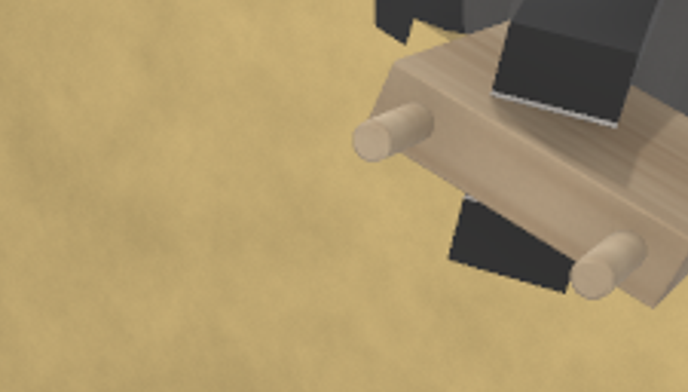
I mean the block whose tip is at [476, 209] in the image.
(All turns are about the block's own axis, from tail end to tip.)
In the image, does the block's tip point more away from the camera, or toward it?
Toward
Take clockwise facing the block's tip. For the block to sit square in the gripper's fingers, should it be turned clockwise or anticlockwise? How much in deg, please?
Anticlockwise, 12.0°
